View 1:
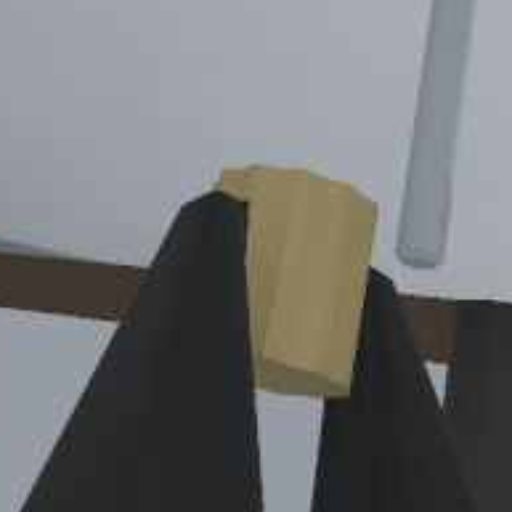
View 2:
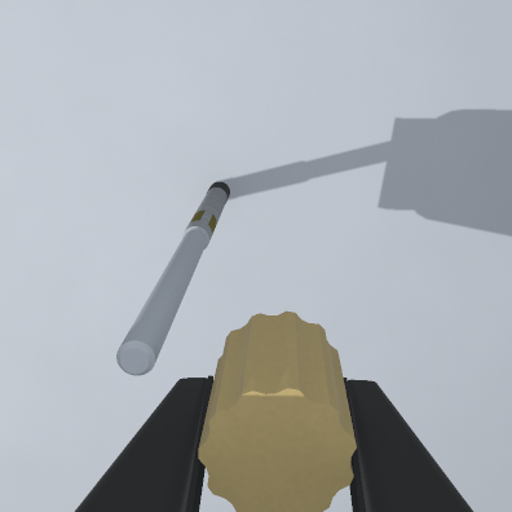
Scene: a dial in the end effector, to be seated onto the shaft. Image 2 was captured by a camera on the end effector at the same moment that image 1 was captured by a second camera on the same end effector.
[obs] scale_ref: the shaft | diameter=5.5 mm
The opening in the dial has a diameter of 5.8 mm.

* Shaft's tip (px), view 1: [418, 263]
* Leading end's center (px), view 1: [296, 198]
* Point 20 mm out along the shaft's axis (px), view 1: [392, 451]
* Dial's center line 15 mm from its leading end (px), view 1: [266, 348]
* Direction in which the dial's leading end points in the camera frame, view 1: [0.19, -0.87, 0.45]
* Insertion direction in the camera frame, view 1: [0.19, -0.87, 0.45]
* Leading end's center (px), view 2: [278, 366]
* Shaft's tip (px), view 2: [134, 361]
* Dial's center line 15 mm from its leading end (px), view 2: [277, 441]
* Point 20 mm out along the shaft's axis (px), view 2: [81, 467]
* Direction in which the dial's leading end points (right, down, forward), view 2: [0.01, -0.24, 0.97]
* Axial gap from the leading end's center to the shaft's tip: 0.2 mm
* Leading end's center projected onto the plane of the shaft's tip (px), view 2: [278, 366]
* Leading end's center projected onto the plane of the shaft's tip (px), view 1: [296, 197]
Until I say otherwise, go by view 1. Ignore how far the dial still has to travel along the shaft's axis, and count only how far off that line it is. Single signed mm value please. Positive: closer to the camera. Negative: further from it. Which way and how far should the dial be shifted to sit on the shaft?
-14.5
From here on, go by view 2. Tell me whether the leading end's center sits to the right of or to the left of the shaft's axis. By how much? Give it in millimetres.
Right, 19.5 mm
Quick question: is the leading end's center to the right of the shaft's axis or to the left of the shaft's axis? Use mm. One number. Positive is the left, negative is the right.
-19.5
